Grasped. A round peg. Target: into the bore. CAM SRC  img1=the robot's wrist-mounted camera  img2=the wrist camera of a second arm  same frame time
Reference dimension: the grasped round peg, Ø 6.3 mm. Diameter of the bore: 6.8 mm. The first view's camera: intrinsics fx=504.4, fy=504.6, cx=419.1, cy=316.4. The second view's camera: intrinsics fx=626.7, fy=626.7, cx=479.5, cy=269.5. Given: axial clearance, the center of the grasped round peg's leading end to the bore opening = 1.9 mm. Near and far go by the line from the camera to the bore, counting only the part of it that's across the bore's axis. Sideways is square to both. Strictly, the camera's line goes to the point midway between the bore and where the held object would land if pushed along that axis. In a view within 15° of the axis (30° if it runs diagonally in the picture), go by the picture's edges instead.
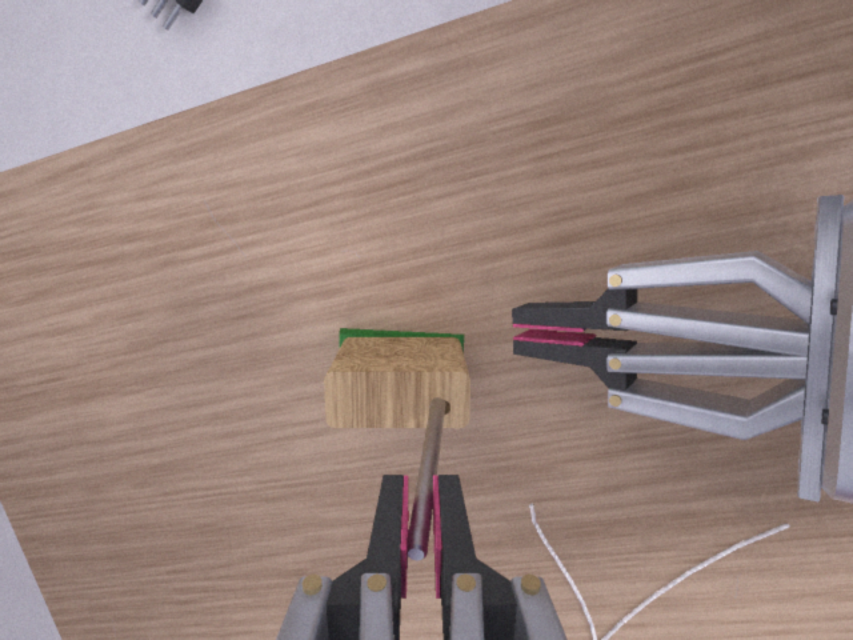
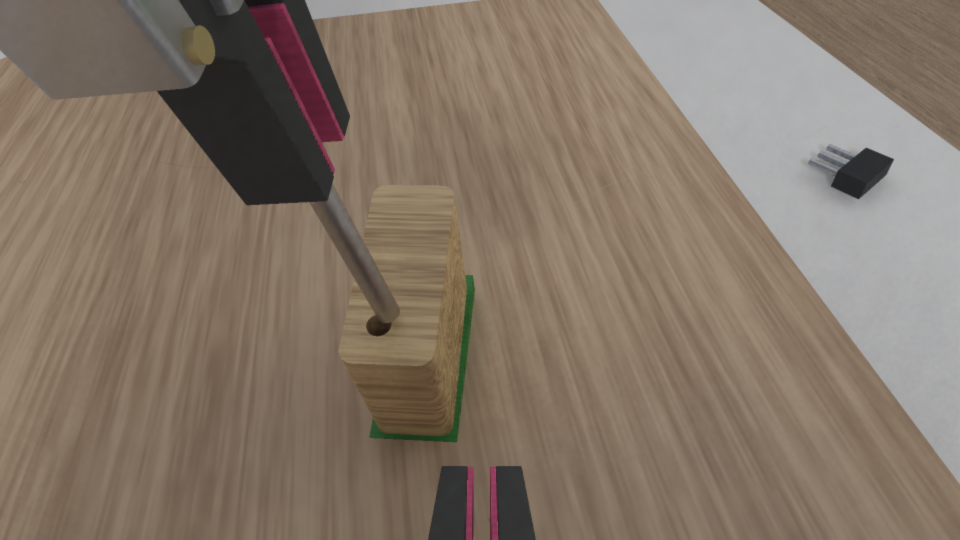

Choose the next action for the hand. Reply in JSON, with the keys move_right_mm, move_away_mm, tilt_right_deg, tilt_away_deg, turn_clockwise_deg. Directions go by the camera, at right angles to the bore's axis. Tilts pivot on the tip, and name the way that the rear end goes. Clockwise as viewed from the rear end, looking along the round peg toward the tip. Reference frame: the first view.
{"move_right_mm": 1.7, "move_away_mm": 3.2, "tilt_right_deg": 8, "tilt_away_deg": -10, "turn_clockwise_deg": 0}
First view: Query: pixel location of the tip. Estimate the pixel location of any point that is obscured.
[438, 402]
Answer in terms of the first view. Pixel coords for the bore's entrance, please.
[442, 407]
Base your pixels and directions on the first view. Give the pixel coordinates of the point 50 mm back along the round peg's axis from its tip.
[425, 488]
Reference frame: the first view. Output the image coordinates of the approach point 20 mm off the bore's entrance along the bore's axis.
[445, 429]
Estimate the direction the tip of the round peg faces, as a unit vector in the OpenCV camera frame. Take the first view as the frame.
[0.12, -0.41, 0.90]
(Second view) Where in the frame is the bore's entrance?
[378, 325]
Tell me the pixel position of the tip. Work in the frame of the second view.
[389, 315]
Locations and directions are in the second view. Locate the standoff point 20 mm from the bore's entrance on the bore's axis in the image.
[362, 284]
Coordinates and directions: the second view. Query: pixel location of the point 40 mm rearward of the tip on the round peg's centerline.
[328, 206]
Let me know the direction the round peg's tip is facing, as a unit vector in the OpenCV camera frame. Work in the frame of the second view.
[0.23, 0.65, 0.72]
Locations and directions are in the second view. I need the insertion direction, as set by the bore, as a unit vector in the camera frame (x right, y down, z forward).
[0.06, 0.56, 0.82]
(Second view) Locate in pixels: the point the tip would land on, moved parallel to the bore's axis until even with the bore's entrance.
[391, 318]
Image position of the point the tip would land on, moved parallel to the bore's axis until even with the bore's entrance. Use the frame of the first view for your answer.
[438, 401]
